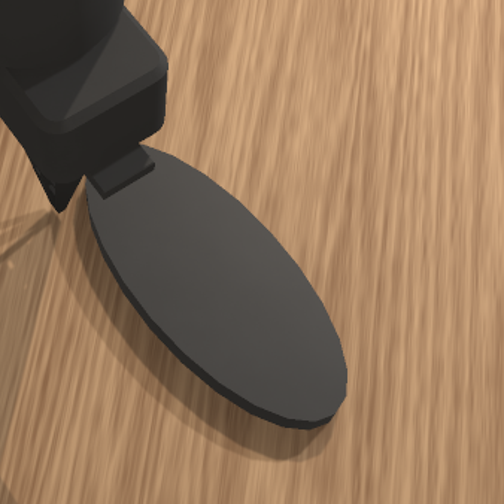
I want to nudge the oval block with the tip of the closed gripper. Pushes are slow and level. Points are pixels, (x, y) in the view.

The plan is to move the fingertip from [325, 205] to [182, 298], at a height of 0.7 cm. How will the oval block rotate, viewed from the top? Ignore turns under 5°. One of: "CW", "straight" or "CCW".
straight
